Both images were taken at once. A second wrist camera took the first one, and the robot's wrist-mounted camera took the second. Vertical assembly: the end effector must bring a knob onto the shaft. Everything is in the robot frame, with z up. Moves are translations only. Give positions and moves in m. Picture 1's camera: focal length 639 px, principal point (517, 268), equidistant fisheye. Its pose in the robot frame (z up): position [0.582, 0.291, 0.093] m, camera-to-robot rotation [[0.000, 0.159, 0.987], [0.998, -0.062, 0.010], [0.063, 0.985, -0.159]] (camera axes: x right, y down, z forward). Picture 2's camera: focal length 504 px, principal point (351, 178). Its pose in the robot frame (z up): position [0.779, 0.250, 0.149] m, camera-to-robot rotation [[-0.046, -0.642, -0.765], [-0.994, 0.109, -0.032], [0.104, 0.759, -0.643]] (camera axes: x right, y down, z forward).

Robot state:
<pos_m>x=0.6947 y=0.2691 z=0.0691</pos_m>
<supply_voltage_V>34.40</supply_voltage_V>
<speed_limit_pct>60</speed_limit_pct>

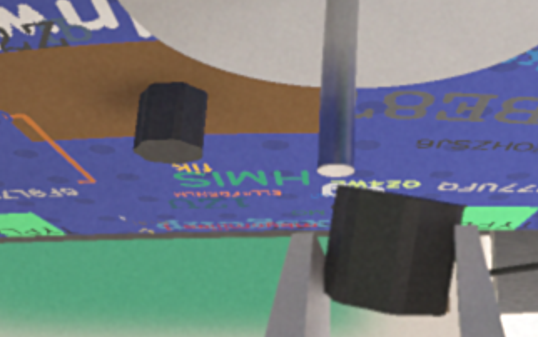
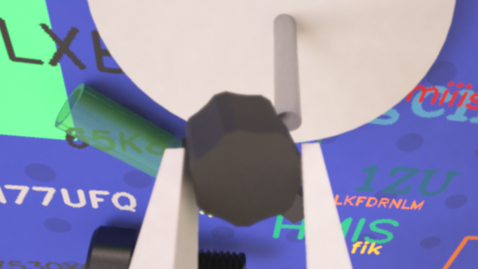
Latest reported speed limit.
60%
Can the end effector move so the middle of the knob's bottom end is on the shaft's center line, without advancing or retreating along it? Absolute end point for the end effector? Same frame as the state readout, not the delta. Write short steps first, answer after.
Now at x=0.6947 y=0.2691 z=0.0691
Move by x=-0.0017 y=-0.0122 z=0.0000
x: 0.6947 - 0.0017 = 0.6930
y: 0.2691 - 0.0122 = 0.2569
z: 0.0691 + 0.0000 = 0.0691
Final answer: x=0.6930 y=0.2569 z=0.0691
